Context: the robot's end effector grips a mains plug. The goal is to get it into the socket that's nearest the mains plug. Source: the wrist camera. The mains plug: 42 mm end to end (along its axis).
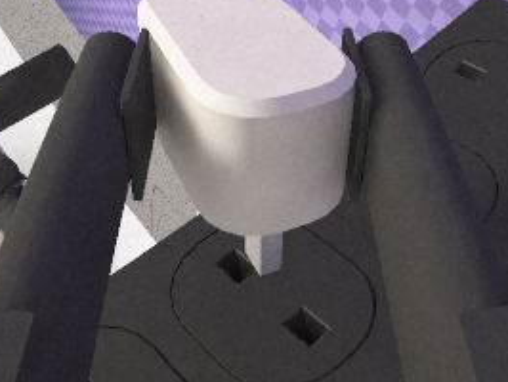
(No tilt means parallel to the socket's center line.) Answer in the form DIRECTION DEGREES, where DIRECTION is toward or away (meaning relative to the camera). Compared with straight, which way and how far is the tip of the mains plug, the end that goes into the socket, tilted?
toward 5

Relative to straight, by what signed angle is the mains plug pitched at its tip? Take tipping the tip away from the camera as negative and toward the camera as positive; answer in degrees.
+5°

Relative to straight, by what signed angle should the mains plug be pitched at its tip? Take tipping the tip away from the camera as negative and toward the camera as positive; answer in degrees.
-5°

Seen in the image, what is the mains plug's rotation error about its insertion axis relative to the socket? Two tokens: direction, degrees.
clockwise 16

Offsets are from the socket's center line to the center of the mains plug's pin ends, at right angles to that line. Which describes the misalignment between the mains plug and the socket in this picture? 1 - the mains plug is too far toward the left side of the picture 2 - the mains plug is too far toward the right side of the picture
1

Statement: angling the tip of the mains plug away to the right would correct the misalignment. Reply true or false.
true

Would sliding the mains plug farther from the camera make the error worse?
Yes

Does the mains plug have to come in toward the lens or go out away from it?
in

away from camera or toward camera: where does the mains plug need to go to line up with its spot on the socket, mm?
toward camera, 5 mm

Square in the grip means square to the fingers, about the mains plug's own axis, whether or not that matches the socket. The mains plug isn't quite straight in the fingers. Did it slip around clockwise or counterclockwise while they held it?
It slipped around counterclockwise, 24 degrees.
